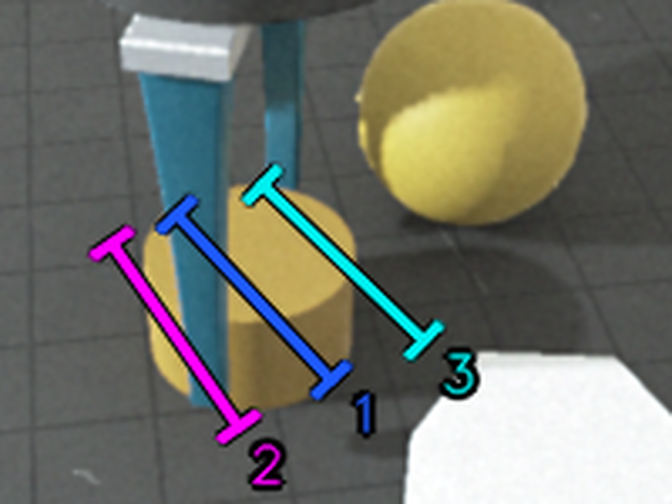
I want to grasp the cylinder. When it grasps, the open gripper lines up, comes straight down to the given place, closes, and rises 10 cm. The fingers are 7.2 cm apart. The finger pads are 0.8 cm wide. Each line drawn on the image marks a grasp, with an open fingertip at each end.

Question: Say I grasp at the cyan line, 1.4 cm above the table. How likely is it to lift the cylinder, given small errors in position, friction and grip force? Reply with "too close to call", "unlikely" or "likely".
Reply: unlikely
